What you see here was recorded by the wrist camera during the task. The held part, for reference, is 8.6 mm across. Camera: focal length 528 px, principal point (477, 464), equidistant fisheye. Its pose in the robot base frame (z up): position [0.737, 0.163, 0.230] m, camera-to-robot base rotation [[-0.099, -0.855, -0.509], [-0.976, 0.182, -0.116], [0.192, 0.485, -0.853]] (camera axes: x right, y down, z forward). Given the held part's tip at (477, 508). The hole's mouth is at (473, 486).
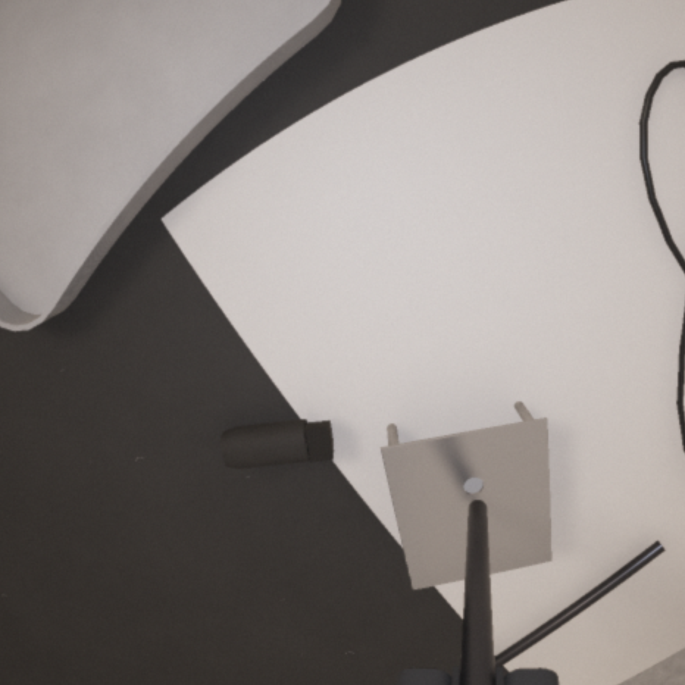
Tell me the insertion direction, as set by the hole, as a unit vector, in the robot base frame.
[0.00, 0.00, -1.00]

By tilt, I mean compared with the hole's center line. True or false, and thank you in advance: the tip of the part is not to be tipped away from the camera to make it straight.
True

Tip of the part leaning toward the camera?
No

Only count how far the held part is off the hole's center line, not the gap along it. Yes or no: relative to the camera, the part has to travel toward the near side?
Yes

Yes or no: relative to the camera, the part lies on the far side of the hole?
Yes

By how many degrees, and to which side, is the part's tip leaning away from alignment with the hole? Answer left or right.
6 degrees, right

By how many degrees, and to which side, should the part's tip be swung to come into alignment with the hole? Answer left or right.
6 degrees, left
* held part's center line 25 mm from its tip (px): (477, 529)
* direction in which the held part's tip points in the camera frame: [0.00, -0.27, 0.96]
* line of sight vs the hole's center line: 34°
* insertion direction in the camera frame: [-0.19, -0.49, 0.85]
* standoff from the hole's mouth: 6.7 mm
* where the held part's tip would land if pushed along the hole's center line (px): (474, 500)
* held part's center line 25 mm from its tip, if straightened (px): (489, 541)
